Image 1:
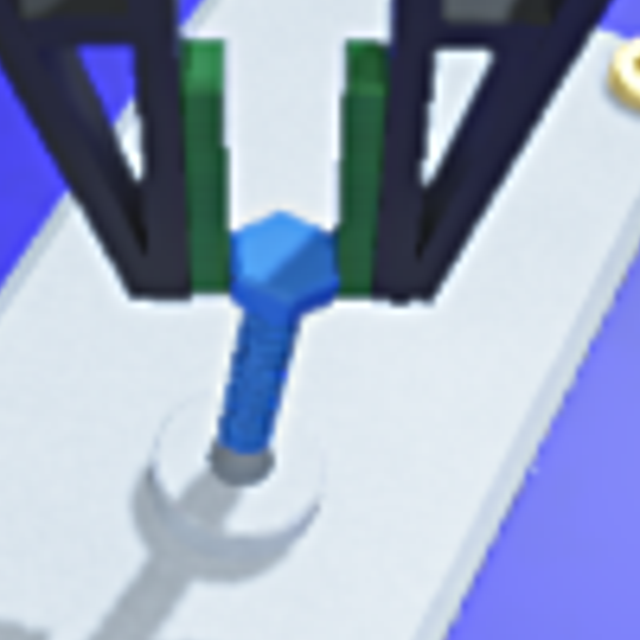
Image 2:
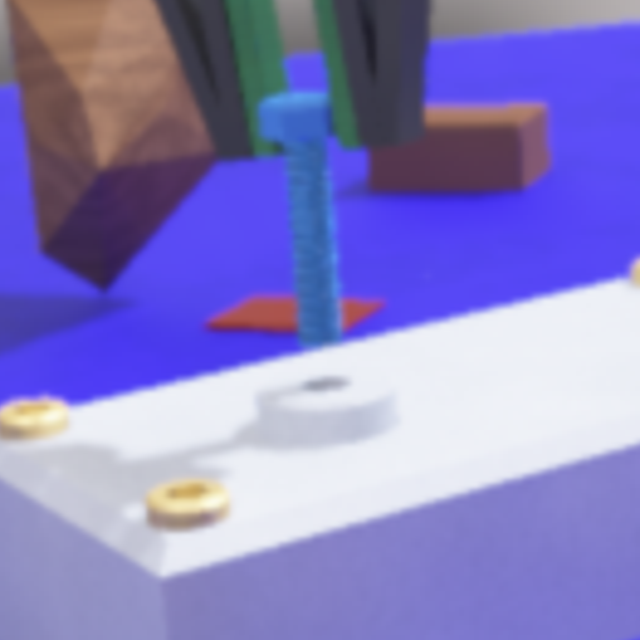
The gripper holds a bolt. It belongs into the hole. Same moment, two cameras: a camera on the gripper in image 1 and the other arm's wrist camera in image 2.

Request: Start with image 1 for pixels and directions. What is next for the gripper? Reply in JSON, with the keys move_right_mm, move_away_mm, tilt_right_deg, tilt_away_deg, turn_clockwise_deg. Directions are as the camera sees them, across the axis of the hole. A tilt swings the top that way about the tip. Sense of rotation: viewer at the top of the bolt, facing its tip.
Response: {"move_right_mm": 0.0, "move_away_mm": 0.1, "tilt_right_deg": 0, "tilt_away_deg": 0, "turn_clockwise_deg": 0}
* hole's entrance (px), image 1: (240, 458)
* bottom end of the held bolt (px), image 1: (245, 431)
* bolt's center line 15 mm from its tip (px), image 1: (273, 309)
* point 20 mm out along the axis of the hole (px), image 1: (274, 295)
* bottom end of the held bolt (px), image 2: (320, 343)
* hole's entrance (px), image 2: (325, 384)
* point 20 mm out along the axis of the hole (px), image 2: (306, 155)
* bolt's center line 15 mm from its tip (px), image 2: (307, 171)
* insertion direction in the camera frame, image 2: [0.08, 0.96, 0.27]
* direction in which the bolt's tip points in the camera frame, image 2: [0.07, 0.96, 0.27]
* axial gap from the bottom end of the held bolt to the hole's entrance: 4 mm
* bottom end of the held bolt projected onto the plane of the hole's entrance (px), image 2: (323, 384)
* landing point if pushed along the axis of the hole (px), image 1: (239, 459)
